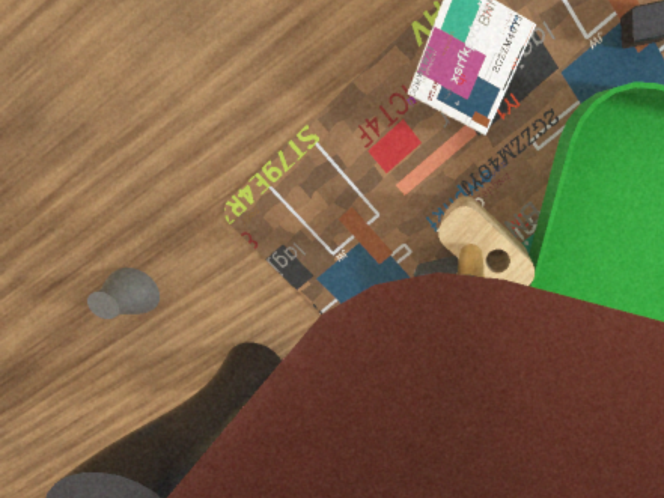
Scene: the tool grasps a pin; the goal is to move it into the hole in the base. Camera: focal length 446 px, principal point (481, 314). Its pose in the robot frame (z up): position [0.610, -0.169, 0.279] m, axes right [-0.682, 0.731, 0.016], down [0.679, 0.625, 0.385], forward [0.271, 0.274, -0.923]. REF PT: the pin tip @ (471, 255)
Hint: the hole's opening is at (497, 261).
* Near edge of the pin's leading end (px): (470, 245)
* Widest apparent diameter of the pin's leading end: 20 px
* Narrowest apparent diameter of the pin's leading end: 19 px
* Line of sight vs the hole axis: 16 deg
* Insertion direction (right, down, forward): [-0.02, -0.38, 0.92]
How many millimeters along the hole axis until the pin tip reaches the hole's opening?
Can't tell exactly at this size: probably 0 to 20 mm. A closer look would help.
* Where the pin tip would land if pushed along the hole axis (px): (471, 254)
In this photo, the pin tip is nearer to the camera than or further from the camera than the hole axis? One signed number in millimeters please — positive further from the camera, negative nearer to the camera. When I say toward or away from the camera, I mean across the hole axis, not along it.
-5.0
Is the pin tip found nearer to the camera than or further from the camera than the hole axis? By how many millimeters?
Nearer, 5.0 mm
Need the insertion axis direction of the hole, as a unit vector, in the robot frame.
[0.00, 0.00, -1.00]
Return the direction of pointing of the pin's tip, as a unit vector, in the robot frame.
[0.01, 0.00, -1.00]
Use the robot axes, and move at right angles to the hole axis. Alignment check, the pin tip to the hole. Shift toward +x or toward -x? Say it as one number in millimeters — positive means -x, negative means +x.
+7.4
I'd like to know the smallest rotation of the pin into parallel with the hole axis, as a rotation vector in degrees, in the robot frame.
[0, 1, 0]
